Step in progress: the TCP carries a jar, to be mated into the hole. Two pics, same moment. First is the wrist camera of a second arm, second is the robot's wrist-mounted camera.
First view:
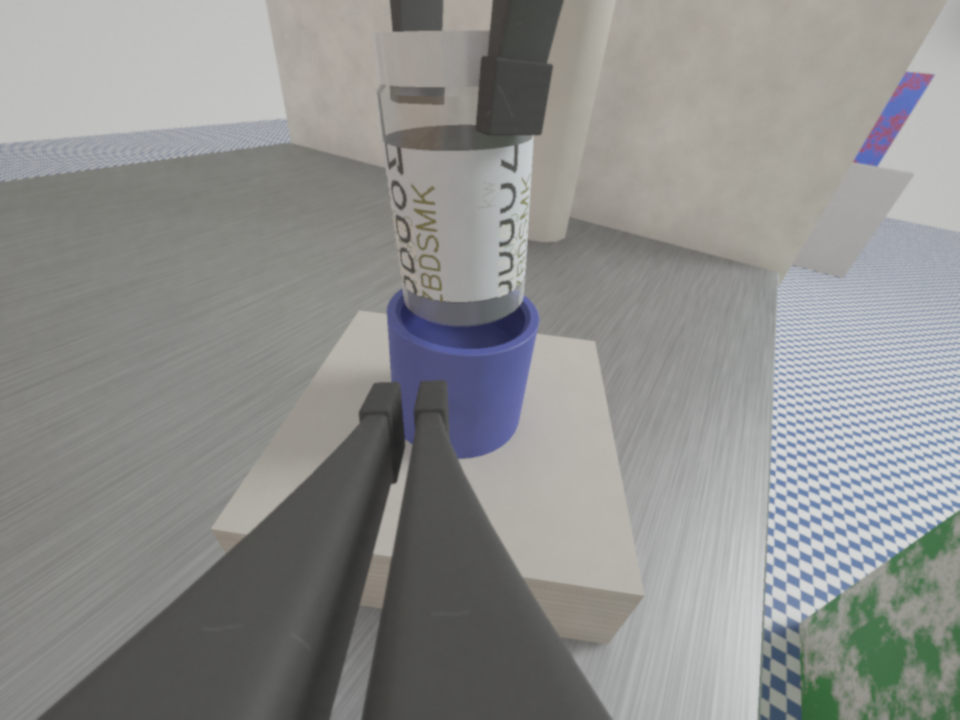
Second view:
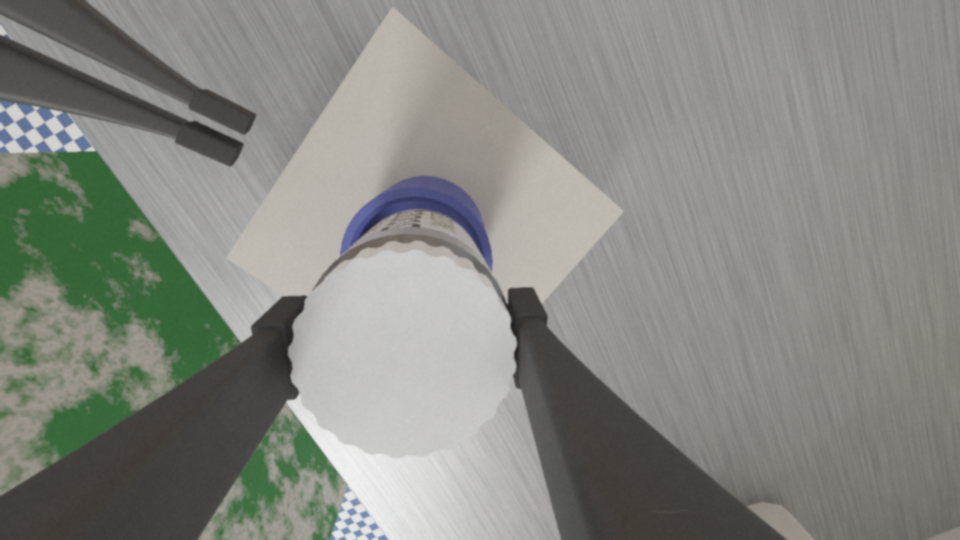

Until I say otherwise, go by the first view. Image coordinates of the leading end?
(464, 297)

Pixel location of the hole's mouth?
(464, 309)

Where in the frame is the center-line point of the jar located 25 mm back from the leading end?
(462, 241)

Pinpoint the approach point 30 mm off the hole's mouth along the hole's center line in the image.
(468, 243)

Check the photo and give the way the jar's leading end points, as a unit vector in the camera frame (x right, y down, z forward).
[0.01, 0.79, 0.61]

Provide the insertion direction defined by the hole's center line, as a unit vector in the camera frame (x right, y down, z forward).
[-0.08, 0.79, 0.61]

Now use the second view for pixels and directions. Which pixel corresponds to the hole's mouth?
(417, 264)

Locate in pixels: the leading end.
(419, 268)

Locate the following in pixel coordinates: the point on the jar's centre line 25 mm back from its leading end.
(417, 283)

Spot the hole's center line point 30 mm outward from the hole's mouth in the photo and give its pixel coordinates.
(409, 287)

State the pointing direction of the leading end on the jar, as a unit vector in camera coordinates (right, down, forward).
[-0.11, -0.22, 0.97]

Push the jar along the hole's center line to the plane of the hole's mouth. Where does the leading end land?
(420, 265)

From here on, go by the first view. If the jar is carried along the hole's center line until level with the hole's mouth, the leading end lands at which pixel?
(463, 307)

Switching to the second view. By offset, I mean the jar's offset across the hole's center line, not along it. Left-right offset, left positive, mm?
-1.6 mm

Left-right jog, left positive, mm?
1.6 mm

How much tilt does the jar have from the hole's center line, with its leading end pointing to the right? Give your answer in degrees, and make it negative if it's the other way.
-1.6

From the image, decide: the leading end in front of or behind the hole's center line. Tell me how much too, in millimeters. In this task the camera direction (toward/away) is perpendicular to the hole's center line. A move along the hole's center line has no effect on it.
behind, 0.1 mm

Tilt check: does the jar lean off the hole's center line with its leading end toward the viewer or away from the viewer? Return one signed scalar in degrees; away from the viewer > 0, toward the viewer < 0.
5.0

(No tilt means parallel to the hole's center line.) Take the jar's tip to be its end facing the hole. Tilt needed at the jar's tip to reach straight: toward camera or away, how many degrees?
Toward, 5.0°

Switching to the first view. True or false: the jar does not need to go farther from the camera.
True
